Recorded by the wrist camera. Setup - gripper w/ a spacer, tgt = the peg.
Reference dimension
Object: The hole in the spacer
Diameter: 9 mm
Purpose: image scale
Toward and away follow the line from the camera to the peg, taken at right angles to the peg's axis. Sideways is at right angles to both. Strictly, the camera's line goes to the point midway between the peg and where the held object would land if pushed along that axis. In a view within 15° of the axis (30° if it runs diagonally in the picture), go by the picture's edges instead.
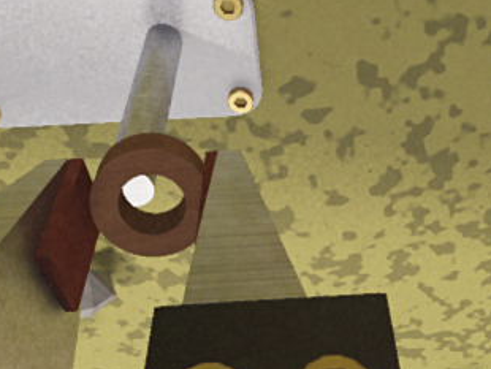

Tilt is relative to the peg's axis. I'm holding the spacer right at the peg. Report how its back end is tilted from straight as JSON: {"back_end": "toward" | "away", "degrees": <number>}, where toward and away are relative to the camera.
{"back_end": "toward", "degrees": 20}
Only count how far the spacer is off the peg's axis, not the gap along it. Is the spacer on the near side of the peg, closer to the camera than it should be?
Yes
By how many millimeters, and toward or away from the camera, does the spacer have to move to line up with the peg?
11 mm away from the camera.
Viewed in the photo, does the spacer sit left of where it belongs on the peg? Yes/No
No
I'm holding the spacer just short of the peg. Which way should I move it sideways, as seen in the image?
Left.
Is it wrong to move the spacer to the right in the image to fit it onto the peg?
Yes
